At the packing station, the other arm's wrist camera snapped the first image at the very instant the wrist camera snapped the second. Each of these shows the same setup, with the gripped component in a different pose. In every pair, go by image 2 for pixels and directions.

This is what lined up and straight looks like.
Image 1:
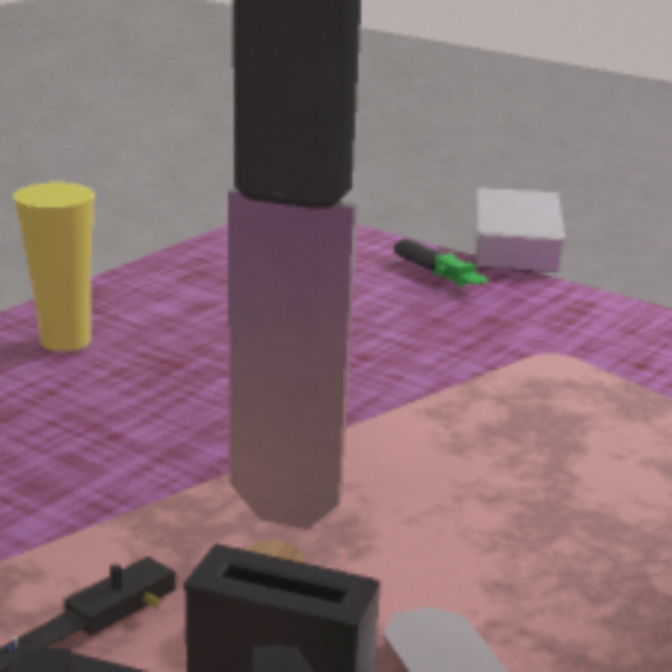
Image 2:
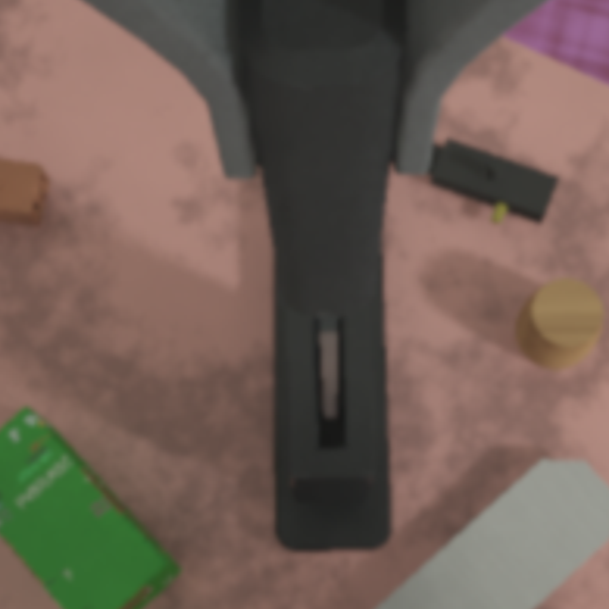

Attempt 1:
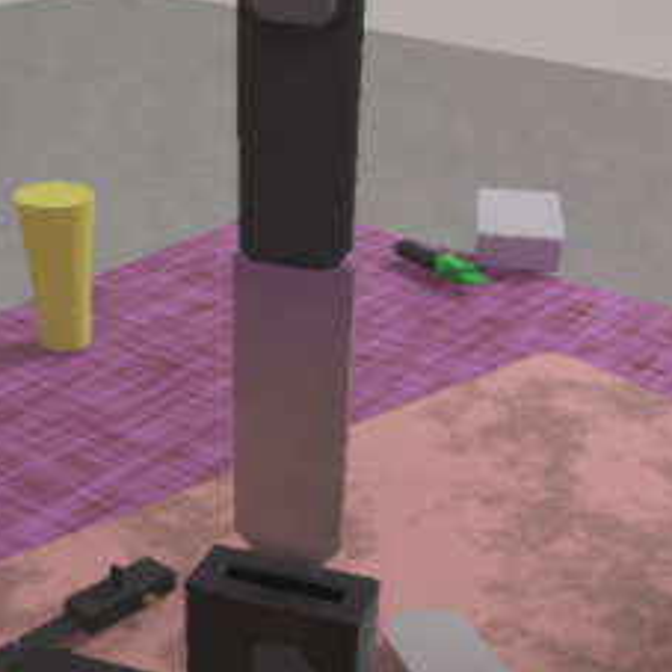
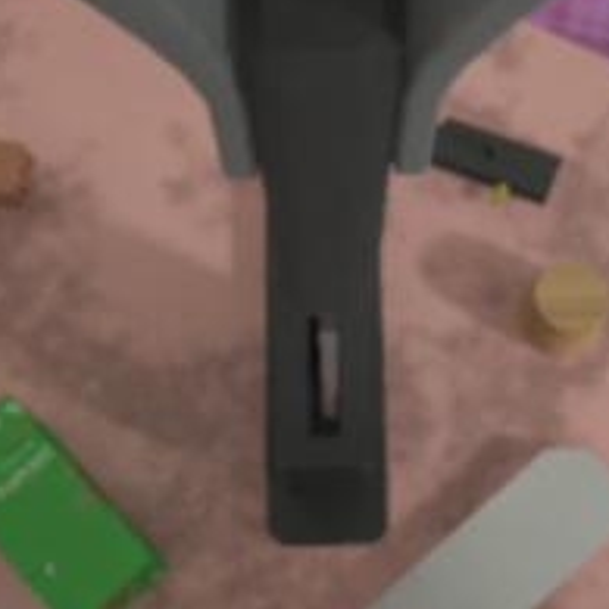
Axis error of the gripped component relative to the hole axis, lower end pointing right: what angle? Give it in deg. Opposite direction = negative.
0

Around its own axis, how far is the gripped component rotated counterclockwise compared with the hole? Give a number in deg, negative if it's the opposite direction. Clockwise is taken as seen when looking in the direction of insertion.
0

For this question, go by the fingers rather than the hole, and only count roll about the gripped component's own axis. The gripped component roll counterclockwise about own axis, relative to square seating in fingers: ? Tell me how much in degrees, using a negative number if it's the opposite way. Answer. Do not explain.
0

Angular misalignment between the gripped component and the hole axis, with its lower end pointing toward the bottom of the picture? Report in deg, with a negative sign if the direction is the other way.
0

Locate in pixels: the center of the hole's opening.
(322, 365)

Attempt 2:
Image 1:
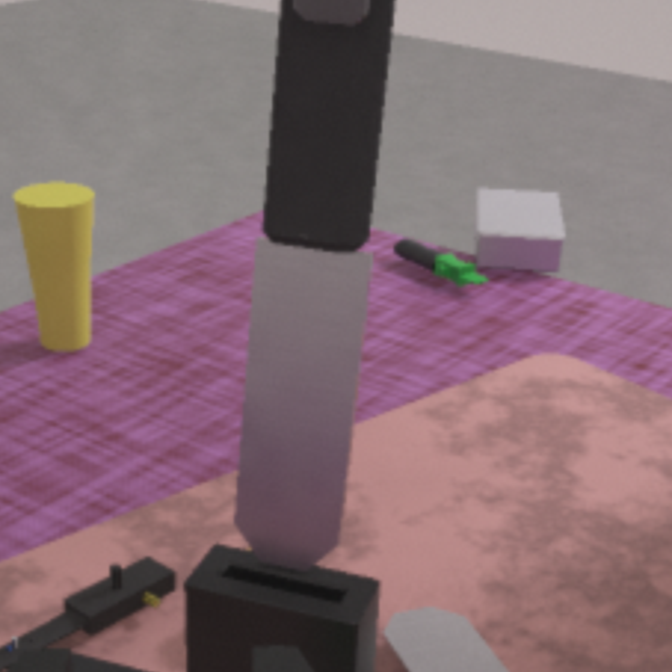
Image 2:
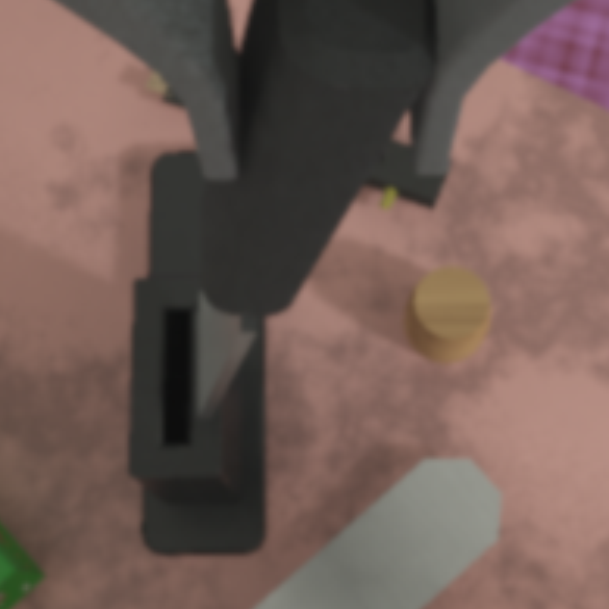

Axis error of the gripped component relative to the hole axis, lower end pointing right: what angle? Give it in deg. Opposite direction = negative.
-12

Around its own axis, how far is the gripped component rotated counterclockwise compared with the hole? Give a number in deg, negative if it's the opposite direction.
0

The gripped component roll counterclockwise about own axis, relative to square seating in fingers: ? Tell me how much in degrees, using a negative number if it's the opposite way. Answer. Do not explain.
0

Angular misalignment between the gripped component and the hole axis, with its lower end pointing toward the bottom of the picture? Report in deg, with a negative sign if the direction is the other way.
0

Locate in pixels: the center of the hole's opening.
(176, 373)

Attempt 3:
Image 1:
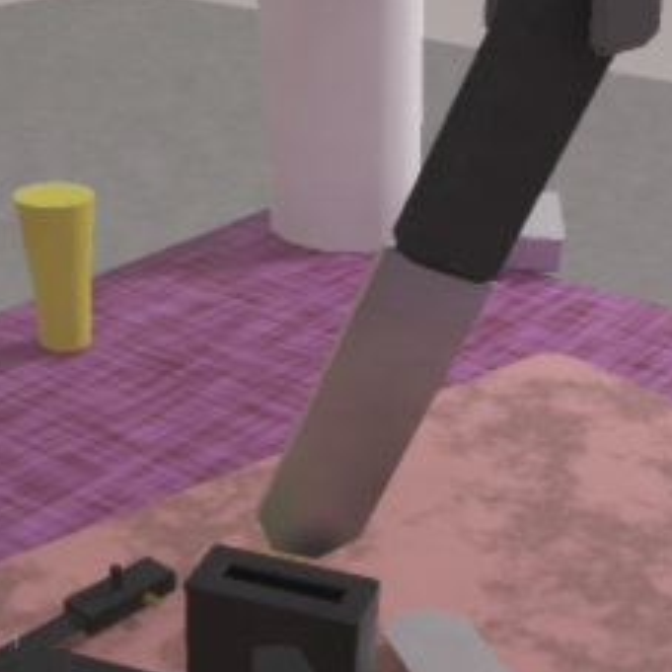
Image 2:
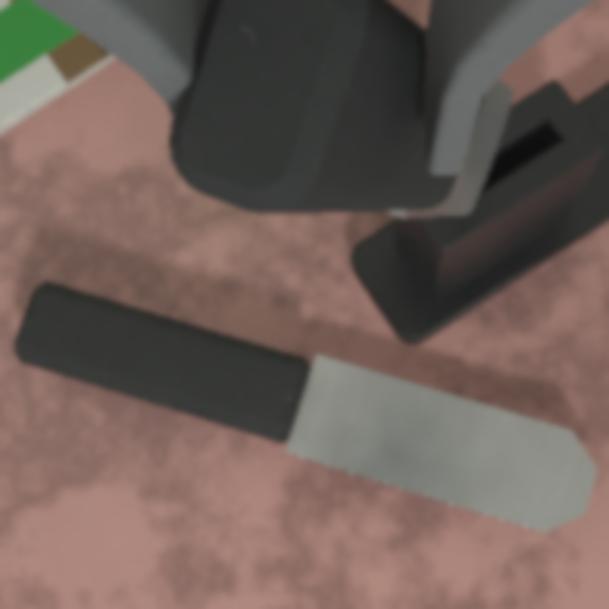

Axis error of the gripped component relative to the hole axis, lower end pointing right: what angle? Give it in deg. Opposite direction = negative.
8

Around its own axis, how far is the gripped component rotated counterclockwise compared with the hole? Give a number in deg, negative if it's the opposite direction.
35

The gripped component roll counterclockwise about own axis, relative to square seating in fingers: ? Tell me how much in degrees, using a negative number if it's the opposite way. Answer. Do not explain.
-20

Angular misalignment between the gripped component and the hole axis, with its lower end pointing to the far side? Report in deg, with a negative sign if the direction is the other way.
20

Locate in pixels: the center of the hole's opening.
(500, 162)

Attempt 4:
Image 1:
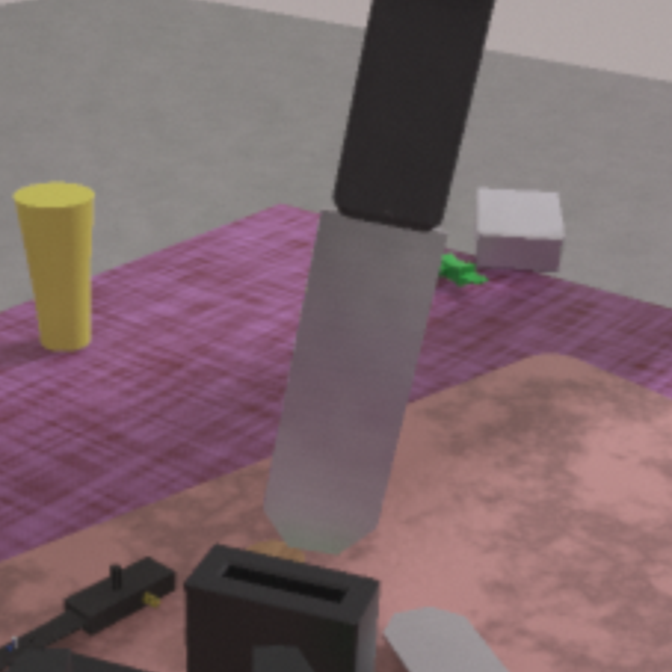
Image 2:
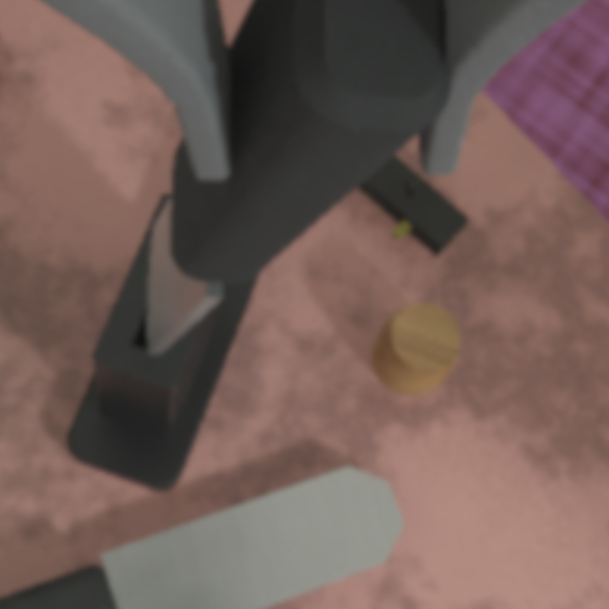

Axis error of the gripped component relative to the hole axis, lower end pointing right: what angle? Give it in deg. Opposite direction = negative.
-7

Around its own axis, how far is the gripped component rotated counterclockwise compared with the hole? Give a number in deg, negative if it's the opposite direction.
20

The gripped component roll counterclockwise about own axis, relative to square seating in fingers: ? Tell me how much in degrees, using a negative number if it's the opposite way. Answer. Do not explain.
-2

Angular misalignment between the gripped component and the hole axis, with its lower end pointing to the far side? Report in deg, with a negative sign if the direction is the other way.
9

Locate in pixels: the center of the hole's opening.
(168, 287)
